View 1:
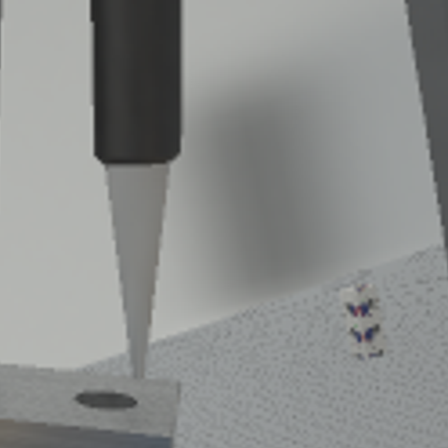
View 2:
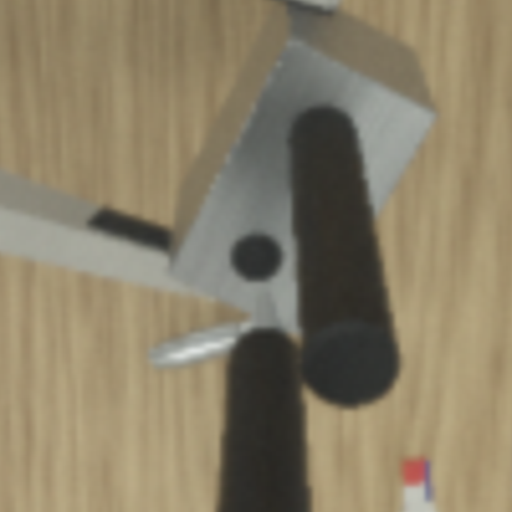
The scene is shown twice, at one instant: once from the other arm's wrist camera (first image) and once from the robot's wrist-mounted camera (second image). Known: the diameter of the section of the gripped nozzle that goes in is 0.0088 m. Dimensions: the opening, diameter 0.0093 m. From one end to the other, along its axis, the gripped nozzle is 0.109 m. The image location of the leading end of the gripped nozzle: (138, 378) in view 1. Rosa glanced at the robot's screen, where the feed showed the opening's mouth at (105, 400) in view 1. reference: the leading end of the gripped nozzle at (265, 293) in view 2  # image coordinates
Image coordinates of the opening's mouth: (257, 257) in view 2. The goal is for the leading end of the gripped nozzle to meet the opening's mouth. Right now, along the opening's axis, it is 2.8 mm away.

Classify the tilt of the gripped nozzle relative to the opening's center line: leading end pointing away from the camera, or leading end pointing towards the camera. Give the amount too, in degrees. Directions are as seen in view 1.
away, 3 deg

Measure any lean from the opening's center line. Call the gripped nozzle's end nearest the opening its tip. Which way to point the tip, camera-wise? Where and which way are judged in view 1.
Toward the camera.

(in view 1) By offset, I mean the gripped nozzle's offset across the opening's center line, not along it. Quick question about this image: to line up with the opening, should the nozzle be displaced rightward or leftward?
It should be displaced leftward.

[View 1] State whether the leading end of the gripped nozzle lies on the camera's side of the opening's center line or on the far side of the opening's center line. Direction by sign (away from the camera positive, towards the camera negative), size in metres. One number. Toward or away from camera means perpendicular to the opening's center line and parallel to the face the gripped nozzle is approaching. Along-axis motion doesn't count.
0.0034

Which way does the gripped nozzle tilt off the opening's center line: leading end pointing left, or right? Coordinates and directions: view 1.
right

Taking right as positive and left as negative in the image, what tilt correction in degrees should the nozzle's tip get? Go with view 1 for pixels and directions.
-6°
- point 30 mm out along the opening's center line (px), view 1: (123, 185)
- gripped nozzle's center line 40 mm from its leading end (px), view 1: (137, 84)
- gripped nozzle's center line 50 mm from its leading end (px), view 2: (264, 414)
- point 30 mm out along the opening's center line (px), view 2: (257, 338)
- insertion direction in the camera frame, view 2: [0.00, -0.54, 0.84]
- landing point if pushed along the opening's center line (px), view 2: (265, 286)
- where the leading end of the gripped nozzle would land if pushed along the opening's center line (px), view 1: (136, 396)

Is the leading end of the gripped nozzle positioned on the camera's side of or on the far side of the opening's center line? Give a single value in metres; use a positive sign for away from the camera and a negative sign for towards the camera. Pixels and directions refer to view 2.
0.0054

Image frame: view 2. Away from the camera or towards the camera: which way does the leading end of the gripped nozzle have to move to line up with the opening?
towards
